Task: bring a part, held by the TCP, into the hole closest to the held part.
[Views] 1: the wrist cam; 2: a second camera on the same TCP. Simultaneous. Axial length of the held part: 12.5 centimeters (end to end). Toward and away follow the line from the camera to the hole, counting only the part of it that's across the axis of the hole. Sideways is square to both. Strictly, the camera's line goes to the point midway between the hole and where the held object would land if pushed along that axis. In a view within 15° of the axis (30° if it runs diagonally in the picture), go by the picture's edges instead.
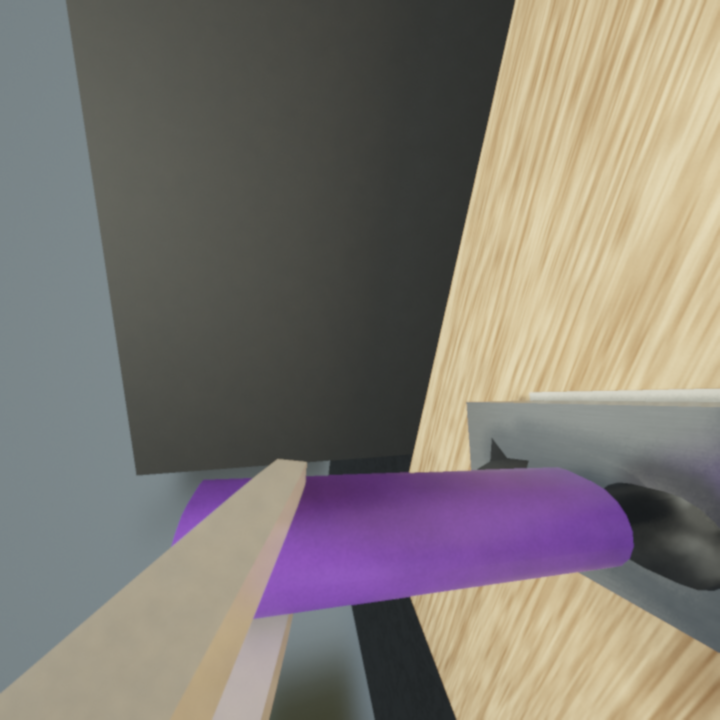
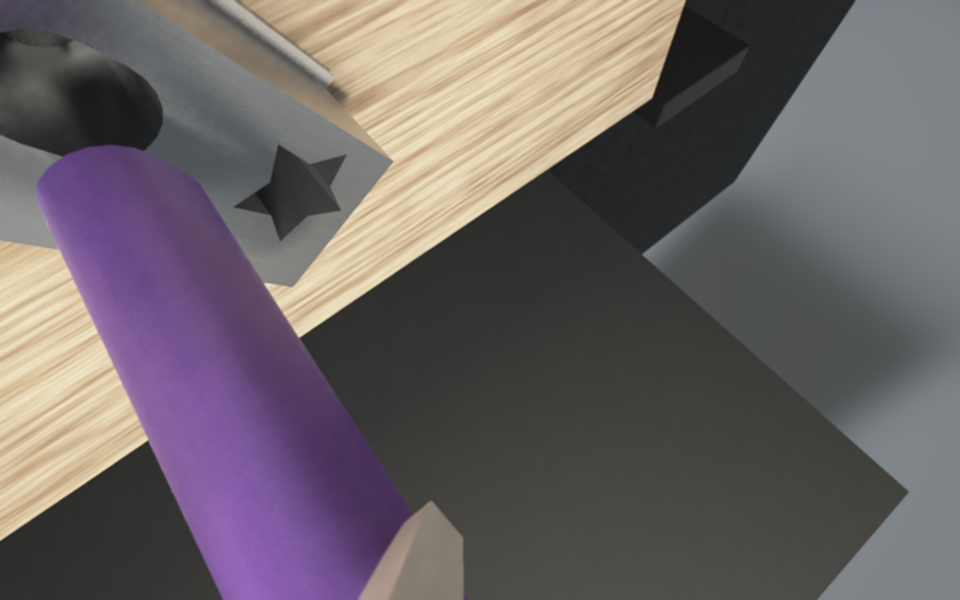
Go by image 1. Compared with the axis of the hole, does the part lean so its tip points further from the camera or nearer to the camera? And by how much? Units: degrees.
Nearer, 1°
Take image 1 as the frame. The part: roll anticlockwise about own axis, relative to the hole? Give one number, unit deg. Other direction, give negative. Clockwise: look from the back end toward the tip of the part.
-11
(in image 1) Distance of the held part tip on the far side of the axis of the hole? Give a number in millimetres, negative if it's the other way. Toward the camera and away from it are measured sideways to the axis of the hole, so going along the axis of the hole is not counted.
3.1
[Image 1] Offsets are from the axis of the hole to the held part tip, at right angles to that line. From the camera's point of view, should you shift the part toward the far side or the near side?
The near side
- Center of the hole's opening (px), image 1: (653, 530)
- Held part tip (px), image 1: (576, 512)
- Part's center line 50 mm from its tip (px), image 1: (451, 522)
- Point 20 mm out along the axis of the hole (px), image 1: (614, 539)
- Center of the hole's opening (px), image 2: (74, 104)
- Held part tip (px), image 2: (131, 201)
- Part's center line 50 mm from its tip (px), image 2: (223, 364)
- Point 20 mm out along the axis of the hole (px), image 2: (101, 153)
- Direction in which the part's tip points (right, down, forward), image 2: [-0.61, -0.73, 0.31]
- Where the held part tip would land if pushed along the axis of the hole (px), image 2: (96, 139)
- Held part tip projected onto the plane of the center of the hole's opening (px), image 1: (626, 503)
